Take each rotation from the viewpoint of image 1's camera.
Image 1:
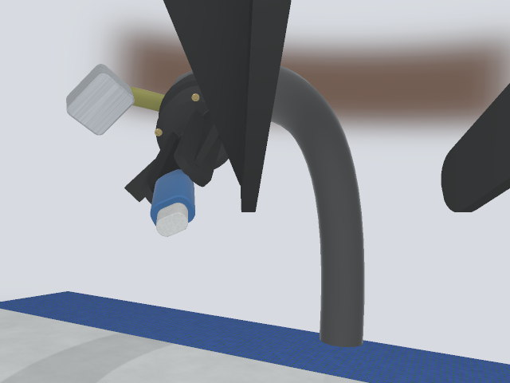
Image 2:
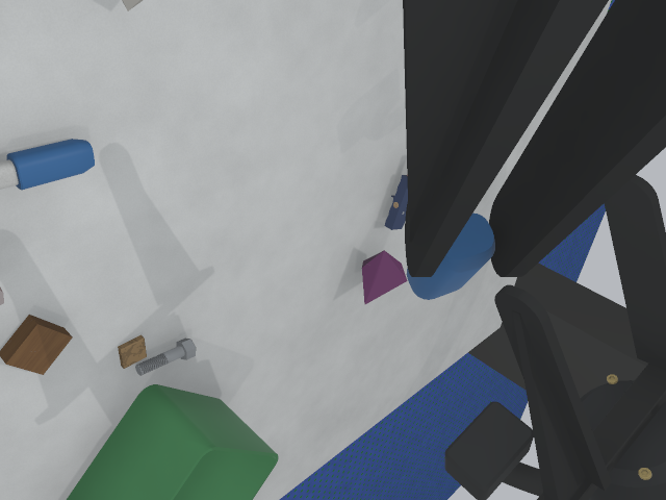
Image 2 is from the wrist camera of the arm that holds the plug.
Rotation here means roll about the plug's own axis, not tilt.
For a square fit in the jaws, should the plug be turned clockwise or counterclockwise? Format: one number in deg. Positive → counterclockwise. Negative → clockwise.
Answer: 20
